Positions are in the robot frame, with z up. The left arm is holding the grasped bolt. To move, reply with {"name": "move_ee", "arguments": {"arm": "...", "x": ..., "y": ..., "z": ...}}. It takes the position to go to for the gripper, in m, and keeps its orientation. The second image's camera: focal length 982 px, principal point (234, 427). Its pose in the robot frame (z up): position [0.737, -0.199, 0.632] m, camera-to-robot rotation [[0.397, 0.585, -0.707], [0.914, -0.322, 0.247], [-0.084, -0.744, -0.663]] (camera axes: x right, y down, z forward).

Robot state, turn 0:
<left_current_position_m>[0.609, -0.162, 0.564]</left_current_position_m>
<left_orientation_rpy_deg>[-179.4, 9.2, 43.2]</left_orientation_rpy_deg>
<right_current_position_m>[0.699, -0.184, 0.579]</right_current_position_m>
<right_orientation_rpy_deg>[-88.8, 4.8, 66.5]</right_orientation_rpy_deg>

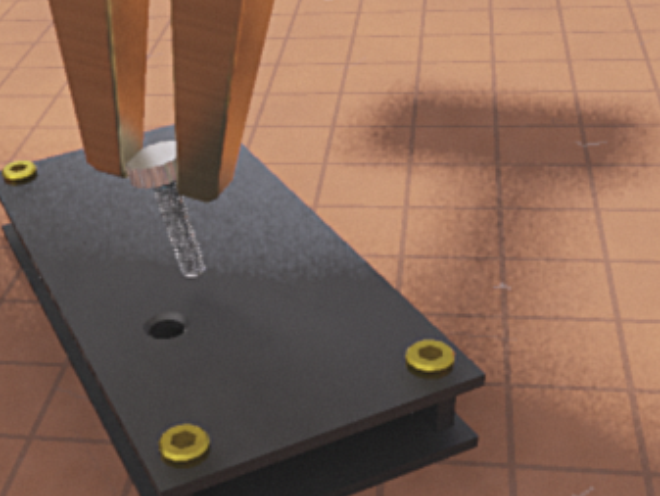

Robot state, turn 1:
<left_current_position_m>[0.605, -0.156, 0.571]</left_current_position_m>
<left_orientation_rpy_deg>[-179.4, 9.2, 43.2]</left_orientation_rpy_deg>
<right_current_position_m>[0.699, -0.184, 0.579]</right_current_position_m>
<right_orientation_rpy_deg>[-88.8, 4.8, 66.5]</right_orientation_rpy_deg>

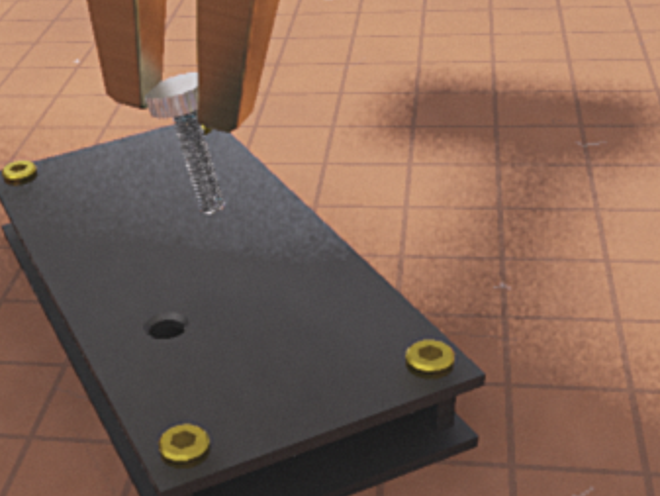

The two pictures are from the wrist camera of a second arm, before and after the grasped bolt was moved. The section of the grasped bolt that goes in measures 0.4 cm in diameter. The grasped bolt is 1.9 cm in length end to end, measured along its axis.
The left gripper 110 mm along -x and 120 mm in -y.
{"name": "move_ee", "arguments": {"arm": "left", "x": 0.495, "y": -0.276, "z": 0.571}}
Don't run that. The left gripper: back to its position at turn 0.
{"name": "move_ee", "arguments": {"arm": "left", "x": 0.609, "y": -0.162, "z": 0.564}}
